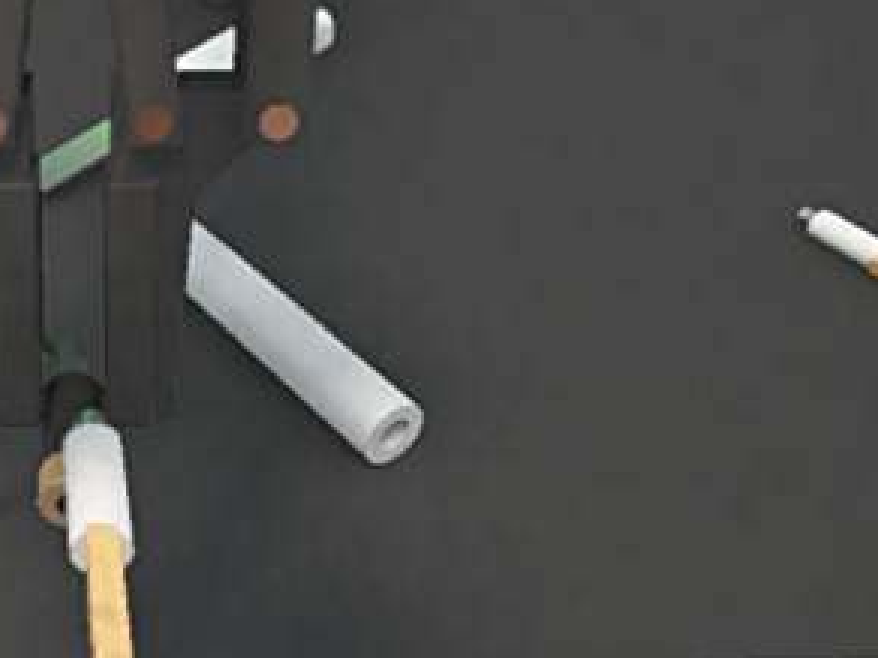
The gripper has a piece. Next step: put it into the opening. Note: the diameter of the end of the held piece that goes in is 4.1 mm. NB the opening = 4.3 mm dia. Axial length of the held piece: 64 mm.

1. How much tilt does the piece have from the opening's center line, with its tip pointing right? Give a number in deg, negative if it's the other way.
-3
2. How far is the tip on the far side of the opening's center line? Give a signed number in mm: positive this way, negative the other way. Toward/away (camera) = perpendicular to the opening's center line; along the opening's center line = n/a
-15
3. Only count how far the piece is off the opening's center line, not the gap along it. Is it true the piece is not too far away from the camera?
Yes
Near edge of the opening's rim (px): (72, 492)
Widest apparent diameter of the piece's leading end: 33 px
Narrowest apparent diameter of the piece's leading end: 26 px
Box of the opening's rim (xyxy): [56, 492, 88, 516]
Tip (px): (90, 421)
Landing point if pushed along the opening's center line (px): (90, 416)
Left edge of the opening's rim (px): (56, 504)
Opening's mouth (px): (72, 504)
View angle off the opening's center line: 43 deg
